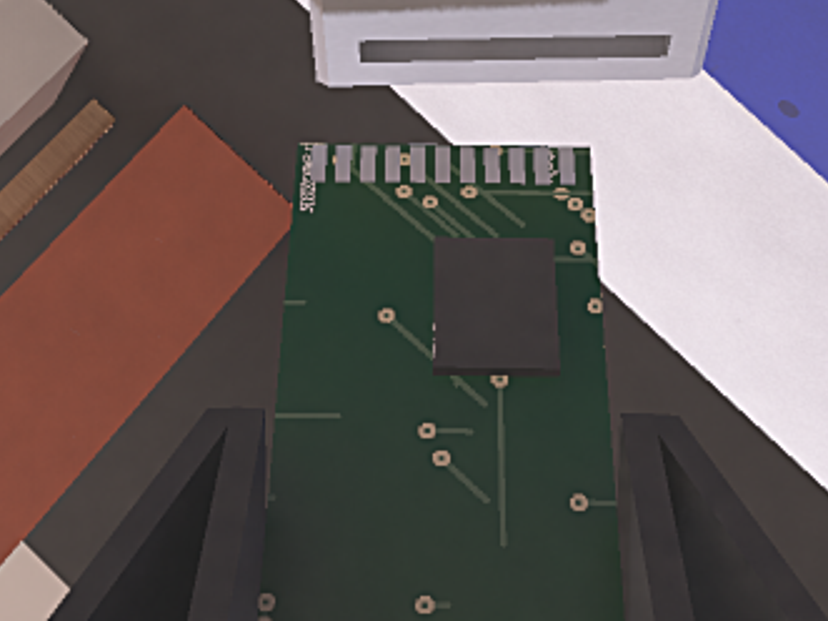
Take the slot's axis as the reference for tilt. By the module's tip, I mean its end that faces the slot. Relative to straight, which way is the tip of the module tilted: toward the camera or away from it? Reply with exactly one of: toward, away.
away

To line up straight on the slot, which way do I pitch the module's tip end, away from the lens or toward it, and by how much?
Toward the lens, 14°

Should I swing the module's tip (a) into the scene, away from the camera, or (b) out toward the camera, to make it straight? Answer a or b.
b

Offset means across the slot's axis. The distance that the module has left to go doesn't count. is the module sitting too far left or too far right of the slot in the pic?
too far left
